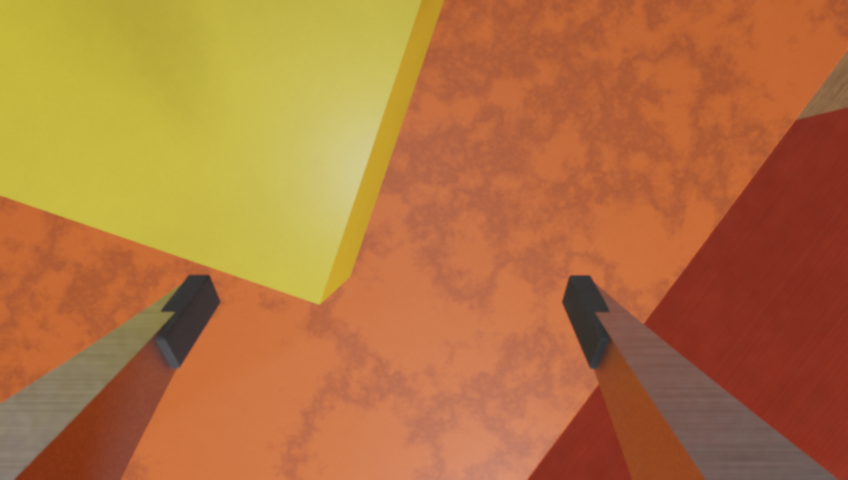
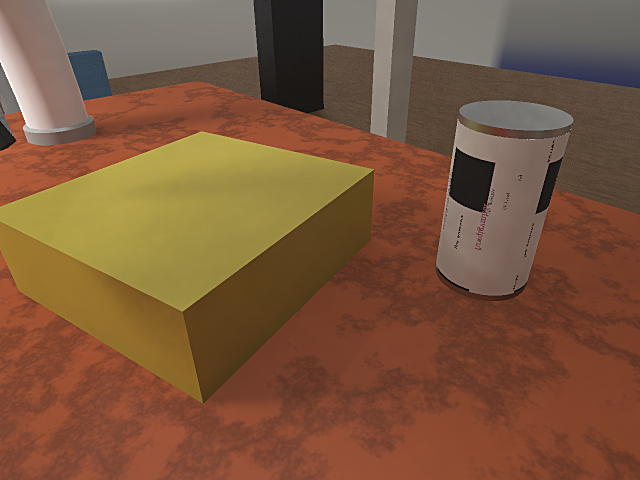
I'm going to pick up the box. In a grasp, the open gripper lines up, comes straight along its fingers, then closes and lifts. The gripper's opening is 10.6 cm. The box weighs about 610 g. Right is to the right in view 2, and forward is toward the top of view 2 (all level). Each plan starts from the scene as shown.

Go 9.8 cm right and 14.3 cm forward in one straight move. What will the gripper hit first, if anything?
Nothing

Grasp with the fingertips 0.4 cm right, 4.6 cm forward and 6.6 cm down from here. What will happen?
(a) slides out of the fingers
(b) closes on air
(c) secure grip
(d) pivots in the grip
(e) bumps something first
a

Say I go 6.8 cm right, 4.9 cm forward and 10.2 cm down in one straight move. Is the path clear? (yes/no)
no

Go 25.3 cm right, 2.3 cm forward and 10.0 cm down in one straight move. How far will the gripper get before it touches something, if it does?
About 9.9 cm

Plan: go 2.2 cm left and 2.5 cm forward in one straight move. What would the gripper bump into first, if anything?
Nothing

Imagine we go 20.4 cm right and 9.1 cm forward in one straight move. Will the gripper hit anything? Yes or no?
No
